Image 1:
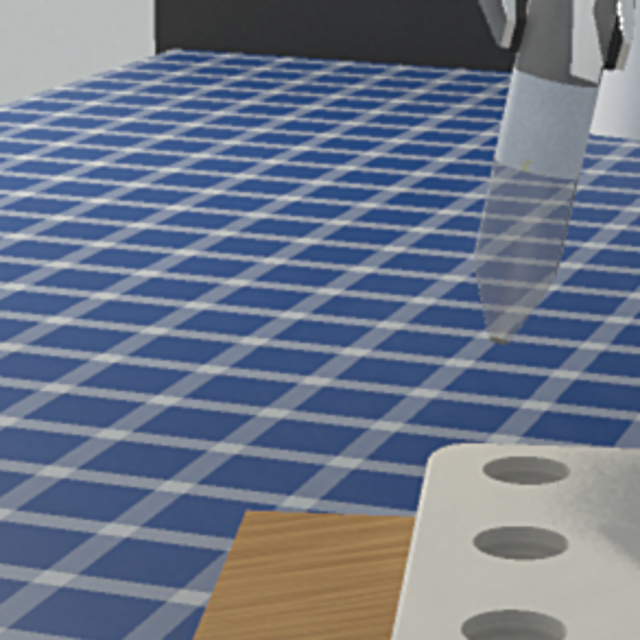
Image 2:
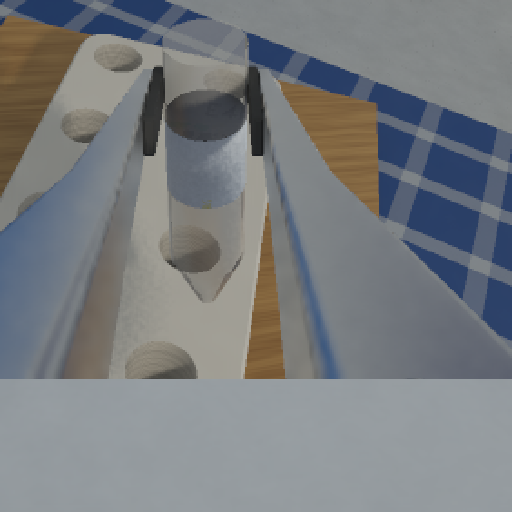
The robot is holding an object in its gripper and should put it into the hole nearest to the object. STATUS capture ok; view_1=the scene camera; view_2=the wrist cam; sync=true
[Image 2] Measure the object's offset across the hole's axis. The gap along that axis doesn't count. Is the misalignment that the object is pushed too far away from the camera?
Yes

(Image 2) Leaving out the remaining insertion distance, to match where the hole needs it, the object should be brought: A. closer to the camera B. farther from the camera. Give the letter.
A

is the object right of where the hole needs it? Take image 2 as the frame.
yes

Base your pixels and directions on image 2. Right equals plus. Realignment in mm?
-6.4 mm

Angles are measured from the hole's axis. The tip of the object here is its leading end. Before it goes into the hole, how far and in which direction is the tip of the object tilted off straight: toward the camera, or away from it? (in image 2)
2° away from the camera

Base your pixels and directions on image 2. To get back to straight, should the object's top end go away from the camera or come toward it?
Away

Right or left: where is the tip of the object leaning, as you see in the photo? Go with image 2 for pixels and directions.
right
